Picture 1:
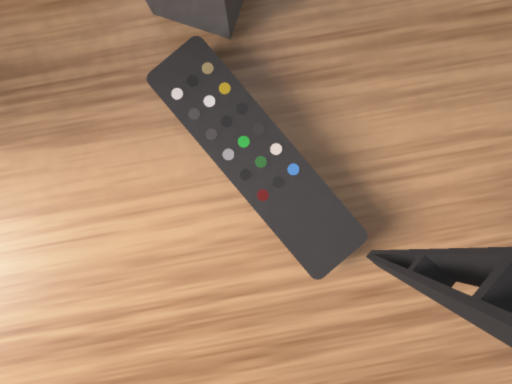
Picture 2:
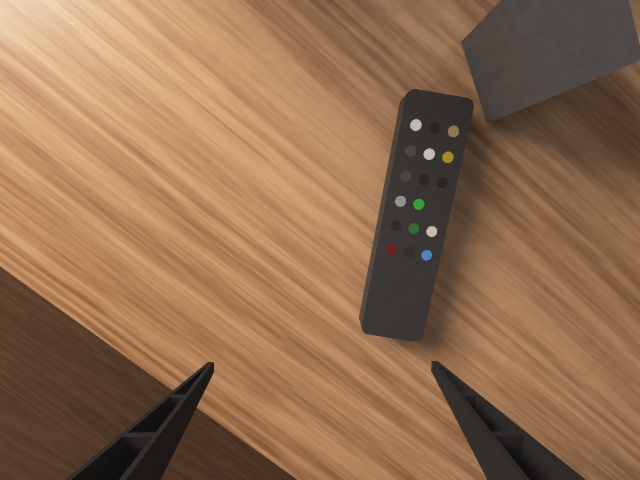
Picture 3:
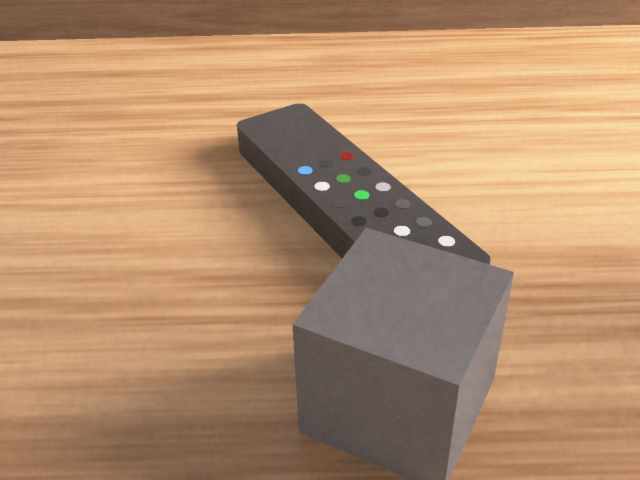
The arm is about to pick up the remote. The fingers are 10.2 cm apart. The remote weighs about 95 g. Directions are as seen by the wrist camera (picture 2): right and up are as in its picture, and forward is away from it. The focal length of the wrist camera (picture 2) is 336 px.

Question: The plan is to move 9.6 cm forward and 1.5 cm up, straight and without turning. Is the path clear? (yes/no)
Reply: no

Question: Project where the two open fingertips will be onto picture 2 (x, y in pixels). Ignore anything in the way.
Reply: (254, 299) and (389, 298)

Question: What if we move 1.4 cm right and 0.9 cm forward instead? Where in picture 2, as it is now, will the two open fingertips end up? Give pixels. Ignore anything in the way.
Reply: (247, 360) and (453, 359)
